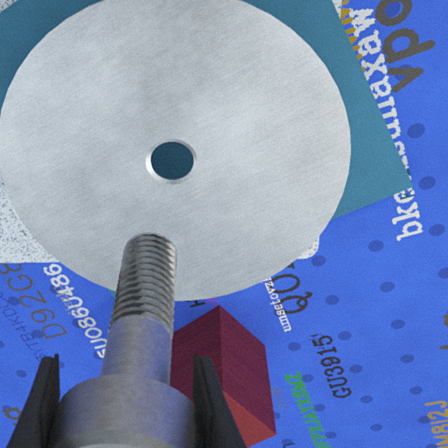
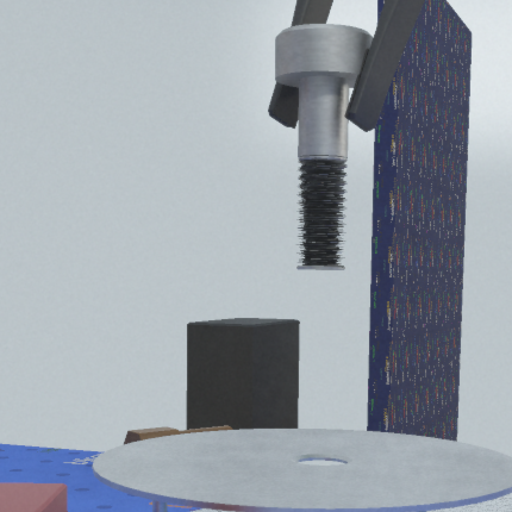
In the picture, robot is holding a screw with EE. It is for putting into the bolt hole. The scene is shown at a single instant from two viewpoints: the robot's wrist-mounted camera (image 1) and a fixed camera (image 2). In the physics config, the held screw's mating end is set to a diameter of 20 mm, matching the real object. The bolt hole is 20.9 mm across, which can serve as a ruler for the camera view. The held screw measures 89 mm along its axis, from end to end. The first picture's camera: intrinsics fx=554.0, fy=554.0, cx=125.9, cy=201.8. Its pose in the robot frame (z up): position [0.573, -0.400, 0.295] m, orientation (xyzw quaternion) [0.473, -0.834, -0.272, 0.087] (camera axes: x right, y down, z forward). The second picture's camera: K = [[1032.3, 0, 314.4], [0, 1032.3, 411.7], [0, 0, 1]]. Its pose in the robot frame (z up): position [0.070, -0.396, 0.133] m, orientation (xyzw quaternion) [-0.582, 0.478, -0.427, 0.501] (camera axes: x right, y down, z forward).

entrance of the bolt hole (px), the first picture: [171, 162]
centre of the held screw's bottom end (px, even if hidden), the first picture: [150, 252]
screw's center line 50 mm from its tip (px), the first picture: [137, 358]
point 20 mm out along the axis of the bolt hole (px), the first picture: [169, 183]
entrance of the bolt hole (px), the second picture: [321, 459]
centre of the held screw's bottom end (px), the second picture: [320, 270]
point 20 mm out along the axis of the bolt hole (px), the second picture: [322, 409]
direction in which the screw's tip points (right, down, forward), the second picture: [-0.02, 0.99, 0.13]
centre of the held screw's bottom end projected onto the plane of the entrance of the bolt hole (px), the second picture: [317, 457]
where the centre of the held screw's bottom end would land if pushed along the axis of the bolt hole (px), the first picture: [162, 157]
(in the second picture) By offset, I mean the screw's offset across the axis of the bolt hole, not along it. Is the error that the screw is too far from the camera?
Yes
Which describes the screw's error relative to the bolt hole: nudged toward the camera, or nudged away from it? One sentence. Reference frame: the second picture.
It's nudged away from the camera.
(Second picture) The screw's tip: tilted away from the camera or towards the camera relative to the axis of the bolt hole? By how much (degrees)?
0°
